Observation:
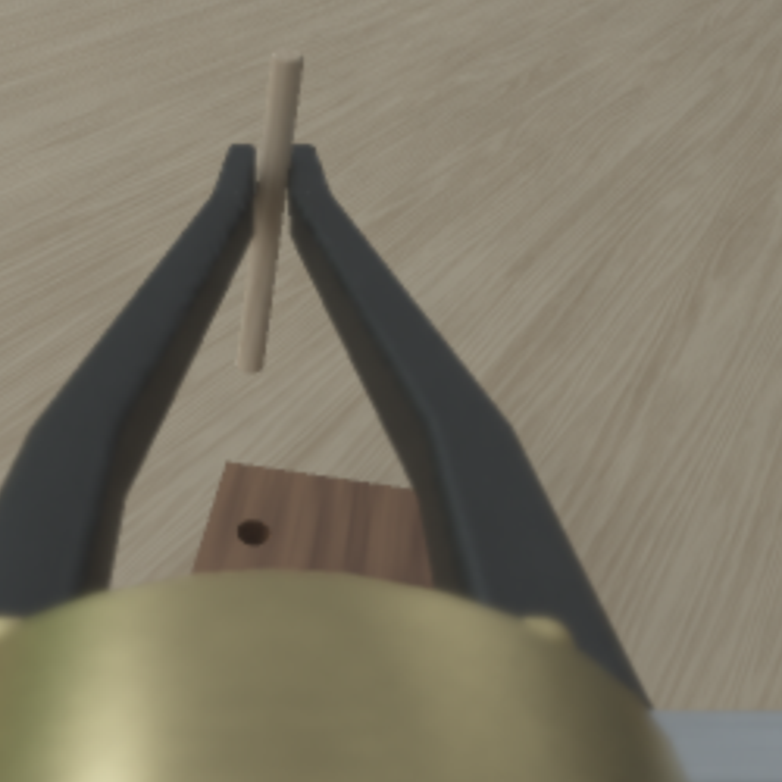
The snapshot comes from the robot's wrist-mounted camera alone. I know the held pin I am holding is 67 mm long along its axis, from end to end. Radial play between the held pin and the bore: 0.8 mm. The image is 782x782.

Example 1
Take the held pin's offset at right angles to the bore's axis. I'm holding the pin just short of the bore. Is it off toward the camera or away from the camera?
It's off away from the camera.

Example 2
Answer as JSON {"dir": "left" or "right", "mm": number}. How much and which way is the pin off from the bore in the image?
{"dir": "left", "mm": 1.5}

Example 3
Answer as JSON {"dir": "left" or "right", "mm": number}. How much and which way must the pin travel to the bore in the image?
{"dir": "right", "mm": 1.5}

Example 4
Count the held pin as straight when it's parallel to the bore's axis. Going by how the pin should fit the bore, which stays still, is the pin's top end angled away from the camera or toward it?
The top end is angled 2.3 degrees toward the camera.

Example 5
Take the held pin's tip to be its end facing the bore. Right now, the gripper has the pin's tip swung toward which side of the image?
Left

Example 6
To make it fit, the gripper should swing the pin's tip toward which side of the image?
Right
